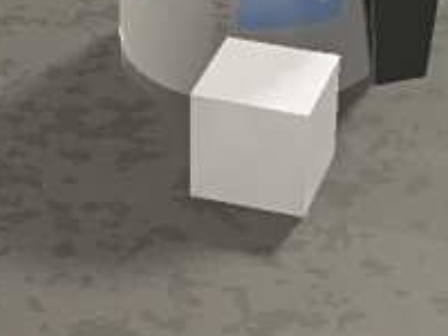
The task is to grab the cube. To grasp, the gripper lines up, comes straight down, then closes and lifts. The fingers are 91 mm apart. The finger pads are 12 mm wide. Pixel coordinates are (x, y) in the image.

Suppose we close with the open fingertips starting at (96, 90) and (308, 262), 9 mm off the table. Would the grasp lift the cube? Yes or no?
No
